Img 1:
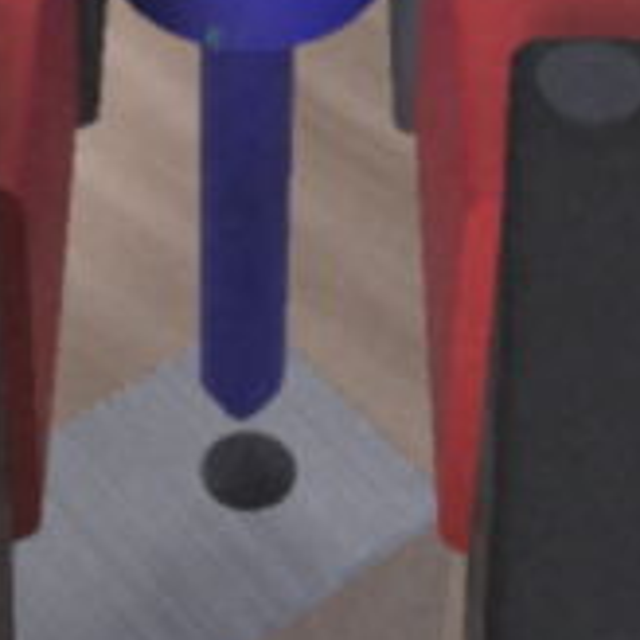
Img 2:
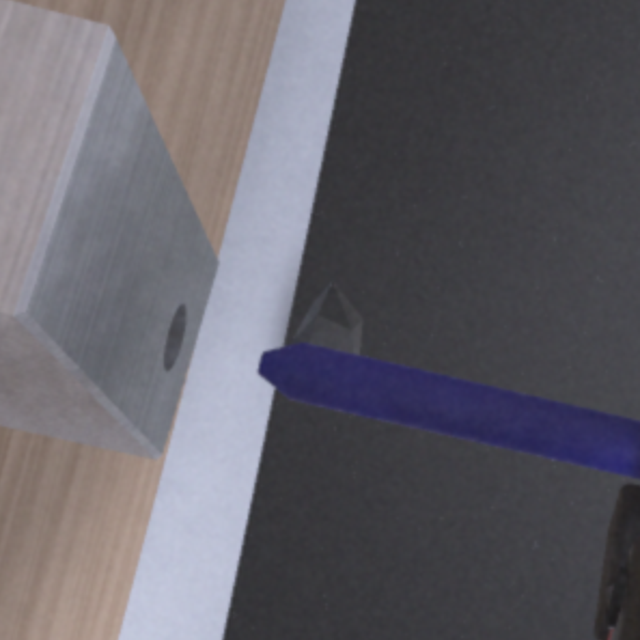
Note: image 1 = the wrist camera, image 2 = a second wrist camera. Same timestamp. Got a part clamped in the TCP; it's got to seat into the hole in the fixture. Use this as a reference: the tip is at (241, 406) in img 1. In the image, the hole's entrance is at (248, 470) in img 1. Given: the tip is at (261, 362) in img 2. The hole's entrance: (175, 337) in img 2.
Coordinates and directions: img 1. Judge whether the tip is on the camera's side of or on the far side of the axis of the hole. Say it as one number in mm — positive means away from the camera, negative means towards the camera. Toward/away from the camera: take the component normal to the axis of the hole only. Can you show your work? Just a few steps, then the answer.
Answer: Img 1: tip at (241, 406), hole at (248, 470)
Img 2: tip at (261, 362), hole at (175, 337)
Let g be the gap along the axis, d the offset away from img 1's camera, and s the offset to the right in img 1
s ≈ -0.5 mm
In img 1 it looks 3.9 mm out along the axis: 0.61 g + 0.79 d = 3.9
In img 2 it looks 7.8 mm out along the axis: 0.98 g + 0.17 d + 0.13 s = 7.8
Solving: g = 8.3 mm, d = -1.5 mm
Answer: -1.5
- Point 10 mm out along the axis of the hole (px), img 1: (250, 372)
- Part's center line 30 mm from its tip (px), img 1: (246, 70)
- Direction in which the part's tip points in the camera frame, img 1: [0.01, 0.81, 0.59]
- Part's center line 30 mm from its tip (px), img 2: (576, 435)
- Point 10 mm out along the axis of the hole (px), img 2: (282, 362)
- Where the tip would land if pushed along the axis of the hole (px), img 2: (170, 341)
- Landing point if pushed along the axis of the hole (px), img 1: (240, 488)
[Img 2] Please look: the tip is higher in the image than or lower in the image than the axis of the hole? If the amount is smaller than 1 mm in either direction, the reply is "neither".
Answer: neither
